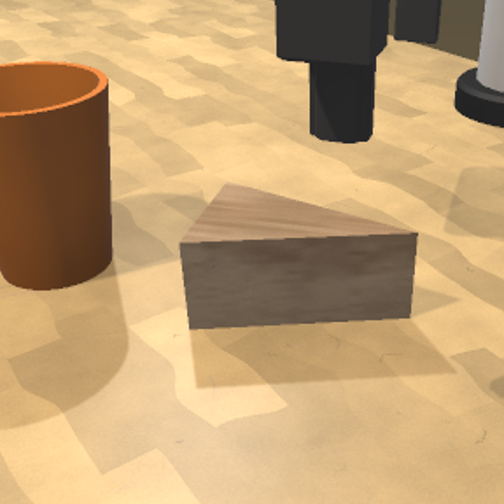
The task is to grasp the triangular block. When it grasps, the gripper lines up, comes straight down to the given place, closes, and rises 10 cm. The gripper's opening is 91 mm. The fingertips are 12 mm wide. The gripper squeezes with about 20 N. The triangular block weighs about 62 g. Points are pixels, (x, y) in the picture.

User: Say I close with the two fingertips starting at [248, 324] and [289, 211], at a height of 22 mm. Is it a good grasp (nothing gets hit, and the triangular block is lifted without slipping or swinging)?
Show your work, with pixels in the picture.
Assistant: Way in: clear.
The fingers overlap it by 19 mm from their tips.
Width at the pads: 42 mm
Once gripped, the pads press on it about 20° from head-on.
Weight: about 62 g
Center of mass: [275, 260], 1 mm horizontally from the middle of where it's gripped
The pads can hold that.
Answer: Yes.
